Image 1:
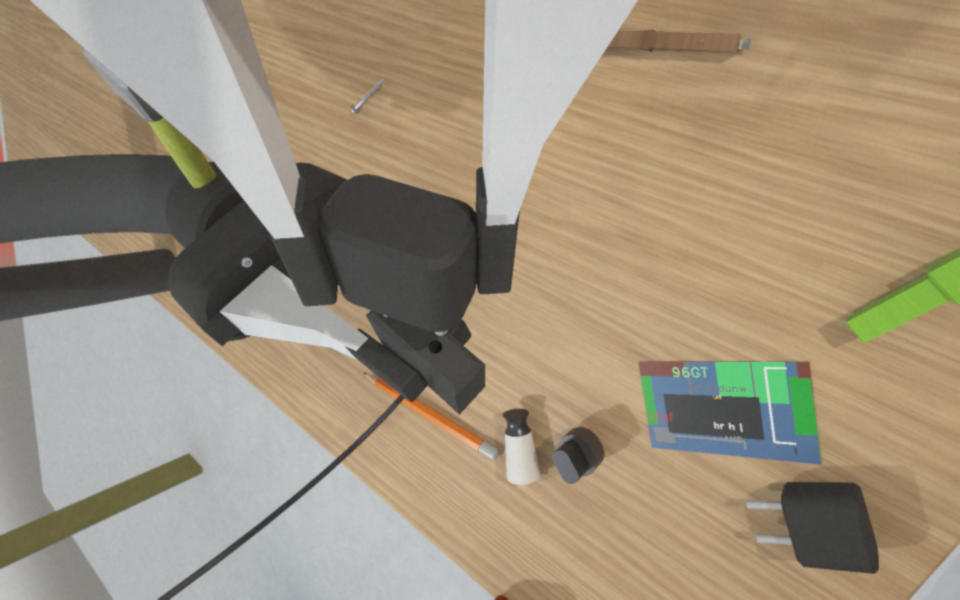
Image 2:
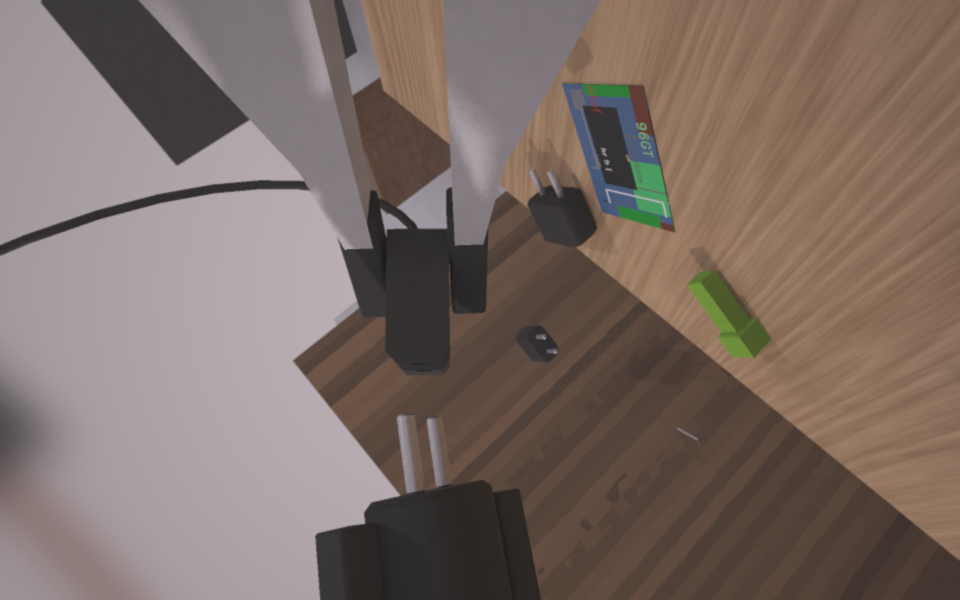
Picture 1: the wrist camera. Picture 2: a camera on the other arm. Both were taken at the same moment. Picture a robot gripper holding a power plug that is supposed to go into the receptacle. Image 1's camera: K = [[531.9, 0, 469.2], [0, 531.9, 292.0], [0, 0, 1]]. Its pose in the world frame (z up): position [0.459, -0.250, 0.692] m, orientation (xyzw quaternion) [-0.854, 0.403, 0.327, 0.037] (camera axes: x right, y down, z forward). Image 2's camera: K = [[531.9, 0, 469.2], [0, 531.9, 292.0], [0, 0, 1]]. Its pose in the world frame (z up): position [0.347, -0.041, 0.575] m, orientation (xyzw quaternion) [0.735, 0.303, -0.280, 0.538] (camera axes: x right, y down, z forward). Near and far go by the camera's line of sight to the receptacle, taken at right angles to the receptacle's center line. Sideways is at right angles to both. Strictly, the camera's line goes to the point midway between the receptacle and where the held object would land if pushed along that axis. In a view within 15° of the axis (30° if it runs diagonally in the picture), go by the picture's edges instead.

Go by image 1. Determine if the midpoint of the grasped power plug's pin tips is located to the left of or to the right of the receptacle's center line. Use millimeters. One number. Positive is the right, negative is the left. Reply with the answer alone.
0
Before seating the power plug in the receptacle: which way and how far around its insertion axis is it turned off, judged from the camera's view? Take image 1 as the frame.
counterclockwise 21°
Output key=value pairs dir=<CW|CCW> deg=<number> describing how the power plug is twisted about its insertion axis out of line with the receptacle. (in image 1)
dir=CCW deg=21
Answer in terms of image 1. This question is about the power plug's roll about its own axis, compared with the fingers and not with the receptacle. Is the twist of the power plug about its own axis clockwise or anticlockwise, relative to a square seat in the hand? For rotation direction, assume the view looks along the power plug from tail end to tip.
Clockwise
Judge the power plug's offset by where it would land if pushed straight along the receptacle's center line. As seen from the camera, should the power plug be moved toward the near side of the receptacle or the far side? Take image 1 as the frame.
far
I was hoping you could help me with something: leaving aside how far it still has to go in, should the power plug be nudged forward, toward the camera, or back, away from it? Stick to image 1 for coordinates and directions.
back
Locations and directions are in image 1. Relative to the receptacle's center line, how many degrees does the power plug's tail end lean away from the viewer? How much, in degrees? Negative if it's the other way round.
9
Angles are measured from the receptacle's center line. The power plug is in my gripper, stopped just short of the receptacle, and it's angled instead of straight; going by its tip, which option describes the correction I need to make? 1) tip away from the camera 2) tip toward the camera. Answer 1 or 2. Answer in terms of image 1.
1
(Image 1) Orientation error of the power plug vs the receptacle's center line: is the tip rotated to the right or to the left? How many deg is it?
Left, 5 degrees
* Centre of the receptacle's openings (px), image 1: x=416, y=329
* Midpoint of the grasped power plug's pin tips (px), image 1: x=414, y=321
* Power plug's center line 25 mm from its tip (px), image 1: x=406, y=276
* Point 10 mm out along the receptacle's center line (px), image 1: x=412, y=319
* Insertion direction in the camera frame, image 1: [0.03, 0.41, 0.91]
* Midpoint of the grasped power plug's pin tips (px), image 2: x=420, y=416
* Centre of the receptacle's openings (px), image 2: x=422, y=367
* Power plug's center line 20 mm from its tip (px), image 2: x=432, y=495
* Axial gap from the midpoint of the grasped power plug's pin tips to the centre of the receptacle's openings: 13 mm
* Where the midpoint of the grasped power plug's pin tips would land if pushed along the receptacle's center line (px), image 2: x=420, y=368
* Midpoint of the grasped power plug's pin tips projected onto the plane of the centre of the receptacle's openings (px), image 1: x=418, y=334
